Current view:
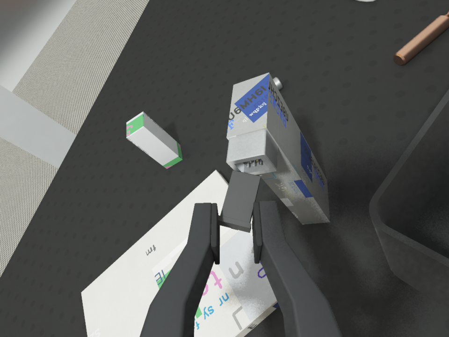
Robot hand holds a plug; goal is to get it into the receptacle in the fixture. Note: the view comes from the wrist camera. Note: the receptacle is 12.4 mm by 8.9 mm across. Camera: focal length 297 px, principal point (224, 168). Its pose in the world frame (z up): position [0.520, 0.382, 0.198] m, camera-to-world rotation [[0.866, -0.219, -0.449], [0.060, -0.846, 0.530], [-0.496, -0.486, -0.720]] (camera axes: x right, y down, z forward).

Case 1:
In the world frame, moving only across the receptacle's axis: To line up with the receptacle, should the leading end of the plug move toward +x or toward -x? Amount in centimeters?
+x, 0.36 cm
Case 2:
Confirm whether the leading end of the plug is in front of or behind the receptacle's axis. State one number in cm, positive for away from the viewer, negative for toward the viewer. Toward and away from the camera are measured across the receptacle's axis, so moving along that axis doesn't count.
0.43
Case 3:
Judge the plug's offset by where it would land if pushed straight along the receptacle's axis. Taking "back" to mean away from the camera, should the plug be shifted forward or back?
forward
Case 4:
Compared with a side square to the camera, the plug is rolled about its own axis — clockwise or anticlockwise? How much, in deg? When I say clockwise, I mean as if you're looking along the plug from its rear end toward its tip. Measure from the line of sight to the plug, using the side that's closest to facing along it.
anticlockwise, 5.6 deg
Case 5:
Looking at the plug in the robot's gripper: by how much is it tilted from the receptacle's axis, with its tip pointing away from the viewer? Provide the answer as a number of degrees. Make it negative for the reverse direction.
-7.3
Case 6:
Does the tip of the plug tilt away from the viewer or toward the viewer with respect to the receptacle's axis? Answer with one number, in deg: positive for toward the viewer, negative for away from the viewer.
7.3
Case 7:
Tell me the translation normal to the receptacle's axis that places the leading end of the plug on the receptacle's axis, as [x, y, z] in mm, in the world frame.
[3.6, -0.2, 3.0]
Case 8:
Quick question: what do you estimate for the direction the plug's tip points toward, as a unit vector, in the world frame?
[0.25, 0.97, 0.04]
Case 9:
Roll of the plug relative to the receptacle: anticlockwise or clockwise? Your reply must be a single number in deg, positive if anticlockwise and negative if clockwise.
-27.1
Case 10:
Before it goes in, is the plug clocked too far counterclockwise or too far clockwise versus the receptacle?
clockwise
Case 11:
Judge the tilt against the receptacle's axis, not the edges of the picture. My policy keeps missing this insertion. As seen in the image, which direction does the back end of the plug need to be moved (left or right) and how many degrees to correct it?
Right, 9.2 degrees
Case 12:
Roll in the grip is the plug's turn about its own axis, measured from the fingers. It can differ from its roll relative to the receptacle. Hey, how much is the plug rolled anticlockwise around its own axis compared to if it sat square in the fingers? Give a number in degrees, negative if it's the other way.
1.8
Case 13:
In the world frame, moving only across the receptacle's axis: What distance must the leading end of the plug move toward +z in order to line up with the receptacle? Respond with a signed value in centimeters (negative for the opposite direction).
0.30
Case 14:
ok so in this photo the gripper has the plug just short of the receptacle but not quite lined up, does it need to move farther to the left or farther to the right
farther to the right
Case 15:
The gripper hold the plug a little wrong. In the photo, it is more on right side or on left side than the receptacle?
Left side
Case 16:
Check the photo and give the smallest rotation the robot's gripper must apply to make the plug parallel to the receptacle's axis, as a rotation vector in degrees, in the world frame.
[-2, 0, 11]
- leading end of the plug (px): (246, 176)
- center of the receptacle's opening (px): (251, 166)
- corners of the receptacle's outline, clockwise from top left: (234, 164), (260, 158), (269, 169), (243, 174)
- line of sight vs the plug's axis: 68.5 deg
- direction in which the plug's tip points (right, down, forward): [0.26, -0.89, 0.37]
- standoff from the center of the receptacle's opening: 0.26 cm
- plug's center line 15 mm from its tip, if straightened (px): (244, 208)
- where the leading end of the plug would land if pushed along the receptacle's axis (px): (247, 171)
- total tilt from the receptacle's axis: 11.7 deg
